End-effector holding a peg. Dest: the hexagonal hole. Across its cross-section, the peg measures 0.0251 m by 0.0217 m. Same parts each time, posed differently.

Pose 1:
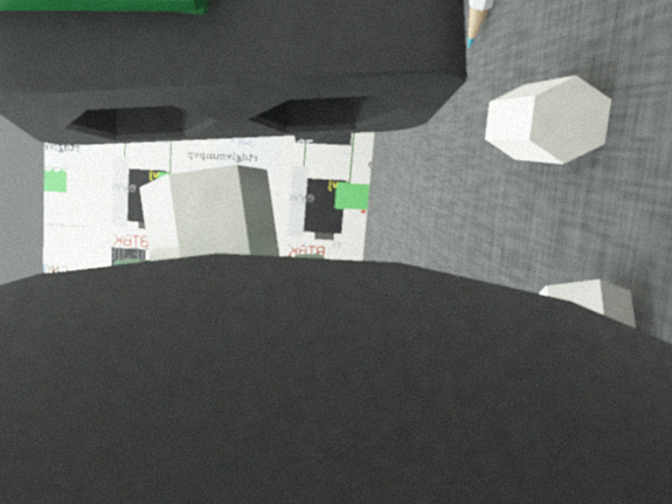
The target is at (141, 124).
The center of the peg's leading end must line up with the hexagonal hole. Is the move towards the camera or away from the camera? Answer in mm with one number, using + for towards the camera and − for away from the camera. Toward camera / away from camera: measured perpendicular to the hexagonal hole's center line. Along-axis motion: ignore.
-5.4
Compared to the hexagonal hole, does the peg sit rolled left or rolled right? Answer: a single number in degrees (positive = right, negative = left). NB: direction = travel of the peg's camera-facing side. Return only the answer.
3
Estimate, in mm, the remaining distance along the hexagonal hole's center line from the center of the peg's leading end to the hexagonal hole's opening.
12.1 mm

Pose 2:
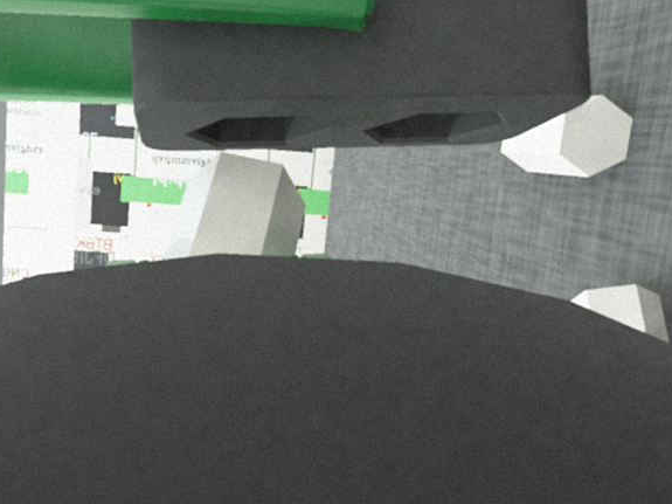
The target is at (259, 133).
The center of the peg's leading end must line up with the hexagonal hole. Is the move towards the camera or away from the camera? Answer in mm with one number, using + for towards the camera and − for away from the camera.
1.4
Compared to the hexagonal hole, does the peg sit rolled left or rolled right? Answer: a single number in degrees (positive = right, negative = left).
-3
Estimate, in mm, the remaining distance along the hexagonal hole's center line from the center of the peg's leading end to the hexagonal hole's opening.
12.1 mm

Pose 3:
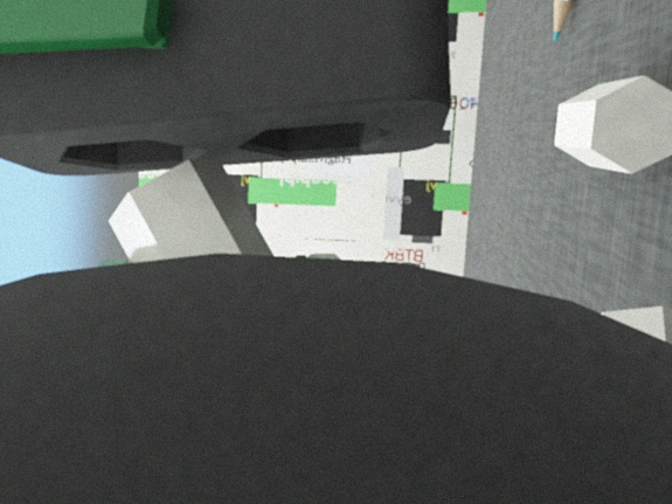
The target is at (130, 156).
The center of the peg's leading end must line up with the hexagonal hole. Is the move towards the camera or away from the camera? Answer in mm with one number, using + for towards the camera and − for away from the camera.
-1.0
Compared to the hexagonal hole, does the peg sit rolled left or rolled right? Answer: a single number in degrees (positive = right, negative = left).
12
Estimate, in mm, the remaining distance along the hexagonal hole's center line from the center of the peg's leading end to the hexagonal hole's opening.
7.1 mm

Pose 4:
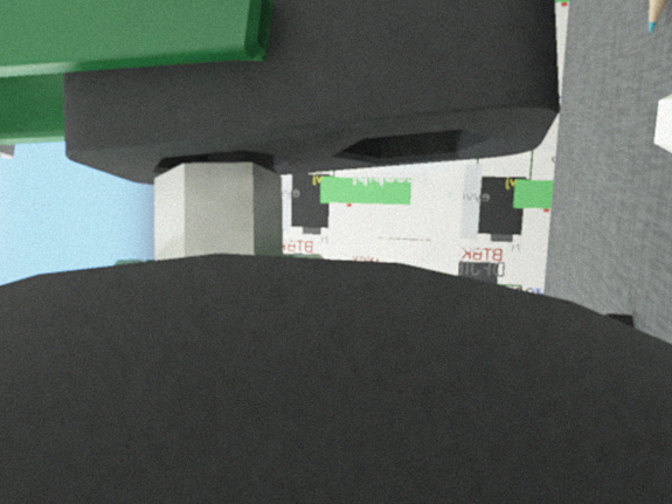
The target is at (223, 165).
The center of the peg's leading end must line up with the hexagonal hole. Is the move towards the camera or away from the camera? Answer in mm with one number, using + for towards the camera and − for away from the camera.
-2.5
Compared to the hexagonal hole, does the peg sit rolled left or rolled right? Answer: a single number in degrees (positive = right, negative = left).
17
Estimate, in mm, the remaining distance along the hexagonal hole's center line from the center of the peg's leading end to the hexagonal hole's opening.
2.7 mm

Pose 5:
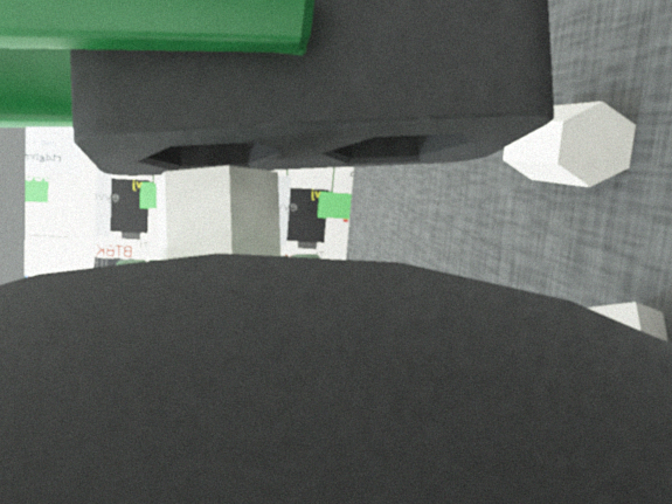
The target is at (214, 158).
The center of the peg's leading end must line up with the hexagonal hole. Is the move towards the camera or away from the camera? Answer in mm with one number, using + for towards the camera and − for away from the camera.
-4.2
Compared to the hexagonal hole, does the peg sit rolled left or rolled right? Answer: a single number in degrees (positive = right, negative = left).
-19
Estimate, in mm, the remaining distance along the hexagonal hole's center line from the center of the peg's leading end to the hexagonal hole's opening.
4.6 mm

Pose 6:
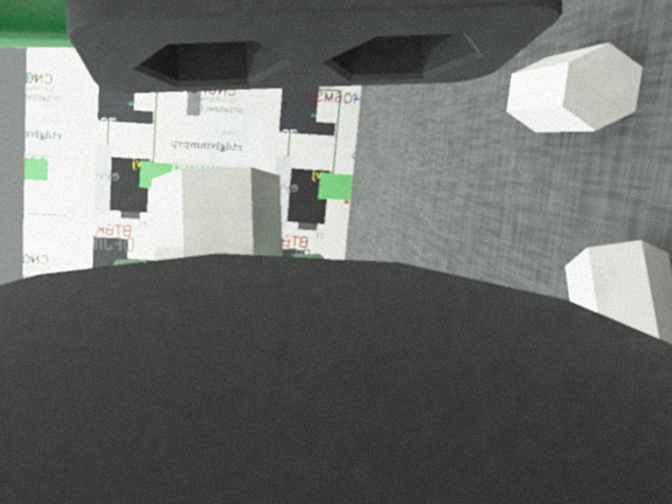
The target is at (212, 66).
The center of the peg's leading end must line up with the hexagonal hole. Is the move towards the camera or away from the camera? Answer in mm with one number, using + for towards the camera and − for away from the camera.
0.0
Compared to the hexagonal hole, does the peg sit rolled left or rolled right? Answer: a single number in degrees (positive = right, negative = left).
0
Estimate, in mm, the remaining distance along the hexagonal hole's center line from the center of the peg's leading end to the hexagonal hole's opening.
21.9 mm

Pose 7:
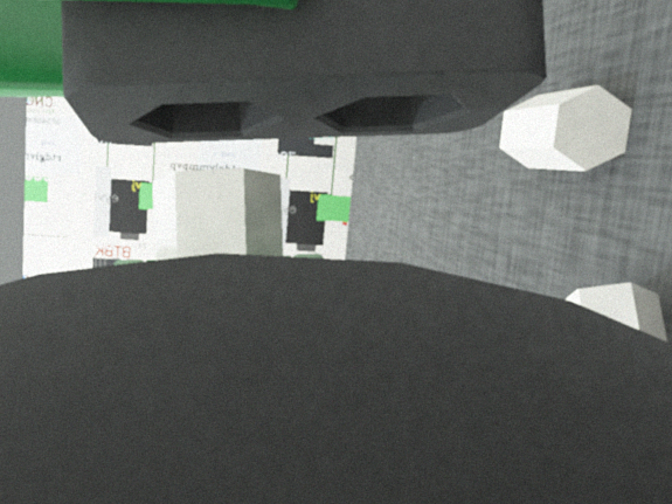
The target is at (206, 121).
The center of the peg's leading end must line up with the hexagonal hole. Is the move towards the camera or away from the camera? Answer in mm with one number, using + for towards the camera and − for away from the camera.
-3.8
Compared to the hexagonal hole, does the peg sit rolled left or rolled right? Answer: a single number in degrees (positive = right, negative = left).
-7
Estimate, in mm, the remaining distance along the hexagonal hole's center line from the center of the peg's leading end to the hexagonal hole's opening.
12.0 mm

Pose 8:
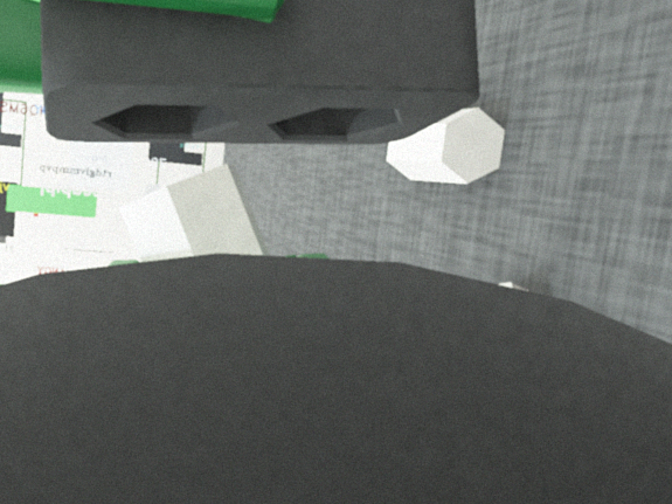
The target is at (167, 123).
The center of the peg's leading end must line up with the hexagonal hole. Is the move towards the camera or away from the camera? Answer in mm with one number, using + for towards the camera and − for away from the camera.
-11.0
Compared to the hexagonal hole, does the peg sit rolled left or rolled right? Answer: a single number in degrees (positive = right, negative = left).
9
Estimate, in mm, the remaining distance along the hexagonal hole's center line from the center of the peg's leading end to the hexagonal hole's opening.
15.0 mm
